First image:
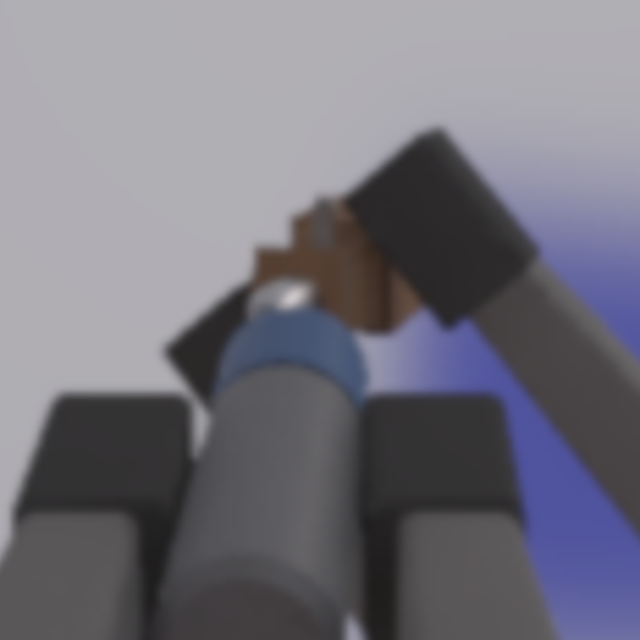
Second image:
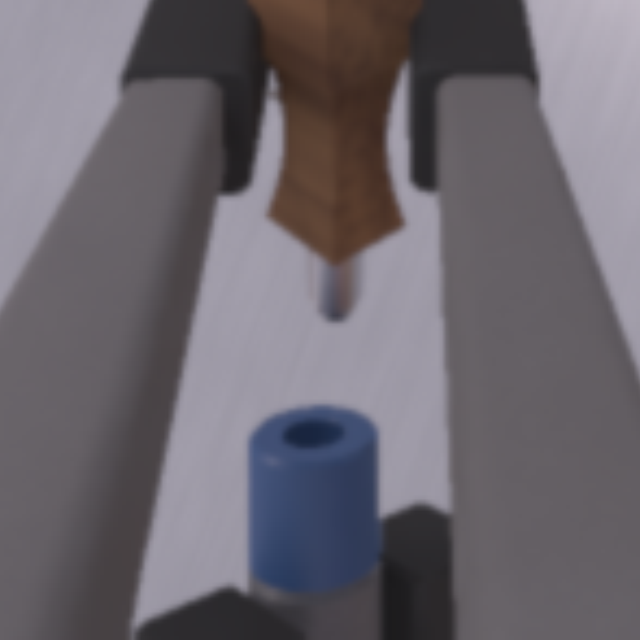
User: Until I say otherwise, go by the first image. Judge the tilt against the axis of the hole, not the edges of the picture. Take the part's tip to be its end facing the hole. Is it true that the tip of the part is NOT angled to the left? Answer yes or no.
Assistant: no
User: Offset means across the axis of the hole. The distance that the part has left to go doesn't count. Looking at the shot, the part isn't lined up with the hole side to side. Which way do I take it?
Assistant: Right
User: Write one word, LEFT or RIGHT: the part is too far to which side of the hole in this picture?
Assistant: LEFT
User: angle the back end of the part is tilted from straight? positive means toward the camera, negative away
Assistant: -11°
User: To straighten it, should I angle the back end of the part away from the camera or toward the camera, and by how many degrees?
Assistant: Toward the camera, 11 degrees
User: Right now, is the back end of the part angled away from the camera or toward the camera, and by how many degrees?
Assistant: Away from the camera, 11 degrees
